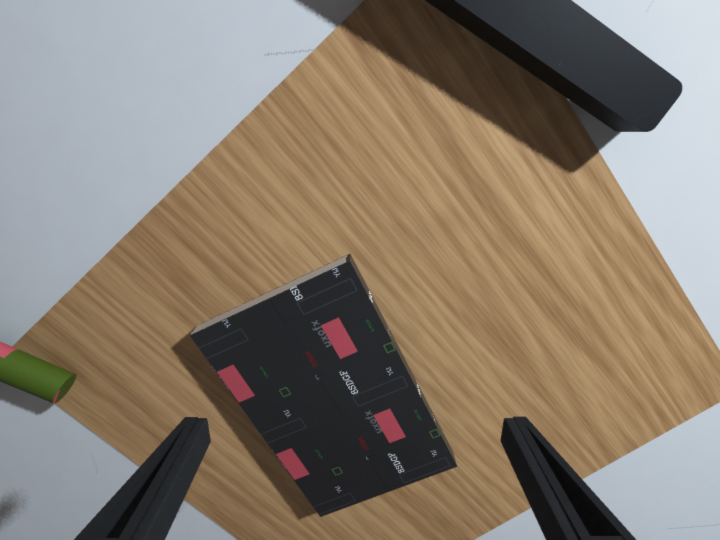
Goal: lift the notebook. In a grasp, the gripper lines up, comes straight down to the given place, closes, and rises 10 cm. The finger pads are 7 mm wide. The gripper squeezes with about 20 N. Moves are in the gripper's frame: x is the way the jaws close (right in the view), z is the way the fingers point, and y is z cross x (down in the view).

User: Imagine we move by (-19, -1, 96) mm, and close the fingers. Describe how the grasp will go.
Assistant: It slips out as the fingers close.
